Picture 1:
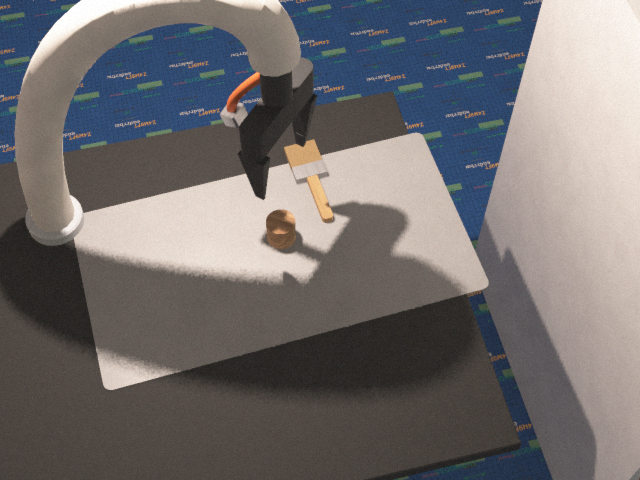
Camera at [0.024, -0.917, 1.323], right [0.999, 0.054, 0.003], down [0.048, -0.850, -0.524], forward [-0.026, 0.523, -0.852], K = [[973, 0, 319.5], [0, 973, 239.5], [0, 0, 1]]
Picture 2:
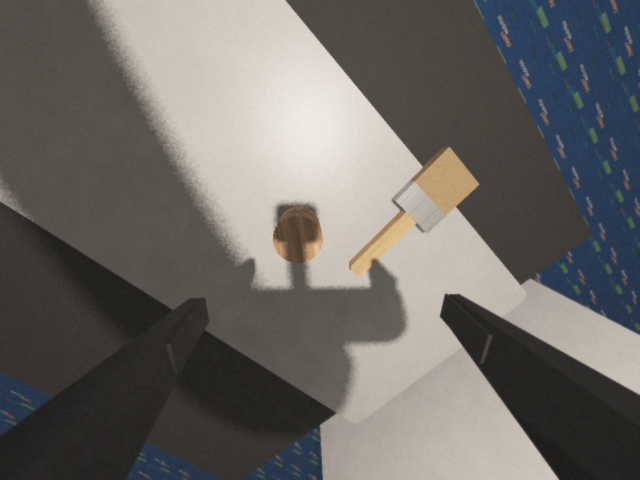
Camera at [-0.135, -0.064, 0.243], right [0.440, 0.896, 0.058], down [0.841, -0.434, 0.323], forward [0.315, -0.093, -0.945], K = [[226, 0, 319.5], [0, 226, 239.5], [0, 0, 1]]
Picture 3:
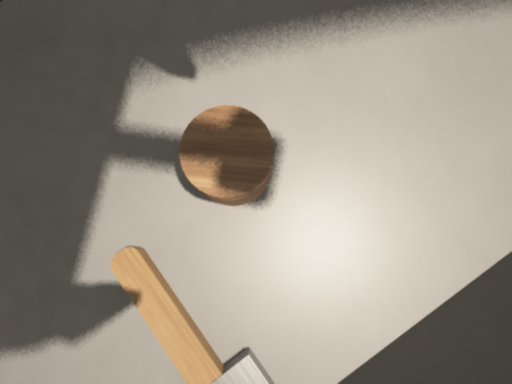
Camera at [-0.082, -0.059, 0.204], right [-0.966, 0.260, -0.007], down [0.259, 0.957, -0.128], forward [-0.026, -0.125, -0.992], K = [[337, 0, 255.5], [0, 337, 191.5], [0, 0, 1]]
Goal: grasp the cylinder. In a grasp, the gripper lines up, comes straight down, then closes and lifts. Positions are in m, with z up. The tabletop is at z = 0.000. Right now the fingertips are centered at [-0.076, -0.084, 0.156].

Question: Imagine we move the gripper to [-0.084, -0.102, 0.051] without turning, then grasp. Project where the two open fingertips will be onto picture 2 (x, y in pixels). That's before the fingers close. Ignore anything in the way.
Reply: [233, 236] and [354, 236]

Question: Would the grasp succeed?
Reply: No

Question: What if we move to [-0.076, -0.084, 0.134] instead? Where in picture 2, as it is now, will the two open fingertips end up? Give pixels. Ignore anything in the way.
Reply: [225, 283] and [418, 281]

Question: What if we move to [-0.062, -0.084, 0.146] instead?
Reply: [232, 317] and [437, 313]

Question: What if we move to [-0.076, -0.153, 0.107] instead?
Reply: [149, 306] and [307, 303]

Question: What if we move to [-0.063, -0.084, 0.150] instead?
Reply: [229, 320] and [440, 315]
